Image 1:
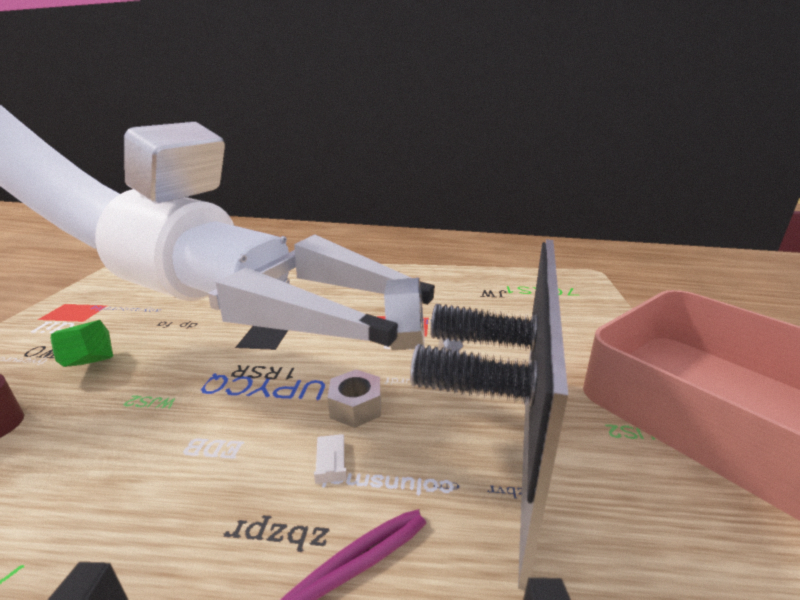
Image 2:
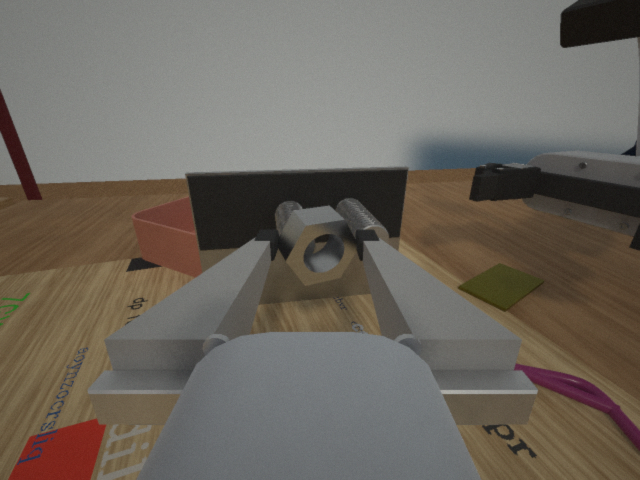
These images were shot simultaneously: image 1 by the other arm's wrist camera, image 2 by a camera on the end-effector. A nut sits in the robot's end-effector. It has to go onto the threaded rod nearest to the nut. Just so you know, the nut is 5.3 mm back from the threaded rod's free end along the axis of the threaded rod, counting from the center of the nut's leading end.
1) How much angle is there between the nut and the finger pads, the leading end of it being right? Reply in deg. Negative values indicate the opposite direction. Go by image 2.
-23
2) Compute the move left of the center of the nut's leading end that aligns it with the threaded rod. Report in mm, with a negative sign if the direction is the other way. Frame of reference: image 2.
8
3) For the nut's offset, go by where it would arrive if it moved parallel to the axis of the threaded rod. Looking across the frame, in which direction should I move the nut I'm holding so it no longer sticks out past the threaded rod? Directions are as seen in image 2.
To the left.
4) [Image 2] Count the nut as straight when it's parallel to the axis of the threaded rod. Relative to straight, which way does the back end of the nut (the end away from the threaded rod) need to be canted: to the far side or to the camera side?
Camera side
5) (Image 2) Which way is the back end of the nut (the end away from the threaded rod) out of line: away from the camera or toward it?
Away from the camera
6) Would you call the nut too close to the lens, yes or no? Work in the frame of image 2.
Yes
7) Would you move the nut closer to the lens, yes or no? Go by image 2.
No
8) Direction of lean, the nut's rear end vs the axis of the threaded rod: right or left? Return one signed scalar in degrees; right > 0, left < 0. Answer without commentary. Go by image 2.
11
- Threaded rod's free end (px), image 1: (434, 320)
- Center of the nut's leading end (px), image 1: (421, 312)
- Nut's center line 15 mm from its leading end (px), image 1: (393, 314)
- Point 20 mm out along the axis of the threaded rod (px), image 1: (398, 316)
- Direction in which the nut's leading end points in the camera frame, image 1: [0.99, -0.07, -0.09]
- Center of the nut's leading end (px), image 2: (310, 237)
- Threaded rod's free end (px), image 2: (297, 246)
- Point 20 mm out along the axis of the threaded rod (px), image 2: (302, 265)
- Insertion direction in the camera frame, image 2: [-0.17, -0.41, 0.90]
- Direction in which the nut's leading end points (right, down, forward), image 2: [-0.39, -0.46, 0.80]
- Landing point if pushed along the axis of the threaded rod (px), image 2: (309, 233)
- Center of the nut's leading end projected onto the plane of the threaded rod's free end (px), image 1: (431, 314)
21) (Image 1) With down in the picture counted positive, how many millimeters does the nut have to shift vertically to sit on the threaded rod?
3 mm
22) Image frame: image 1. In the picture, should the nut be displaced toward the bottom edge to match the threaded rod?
Yes
